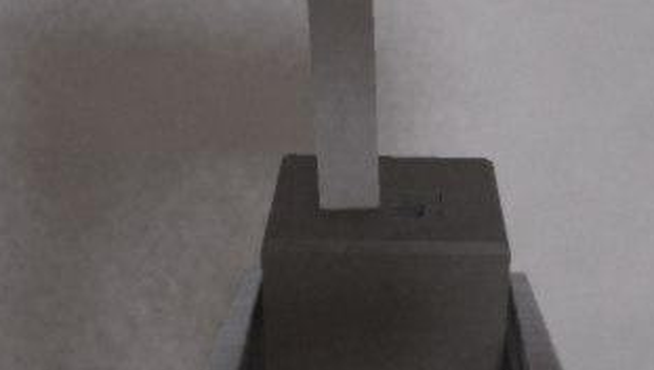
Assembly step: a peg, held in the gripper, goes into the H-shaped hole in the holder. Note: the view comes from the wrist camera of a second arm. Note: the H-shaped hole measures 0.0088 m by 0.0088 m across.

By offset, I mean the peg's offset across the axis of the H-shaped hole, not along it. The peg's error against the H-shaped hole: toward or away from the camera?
Toward
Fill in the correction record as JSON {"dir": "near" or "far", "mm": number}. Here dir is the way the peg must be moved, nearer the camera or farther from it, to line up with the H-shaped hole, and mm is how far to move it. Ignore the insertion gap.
{"dir": "far", "mm": 17}
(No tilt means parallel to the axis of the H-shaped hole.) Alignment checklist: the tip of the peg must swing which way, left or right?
left
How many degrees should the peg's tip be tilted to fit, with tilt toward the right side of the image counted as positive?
-2.1°
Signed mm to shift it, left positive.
-9 mm
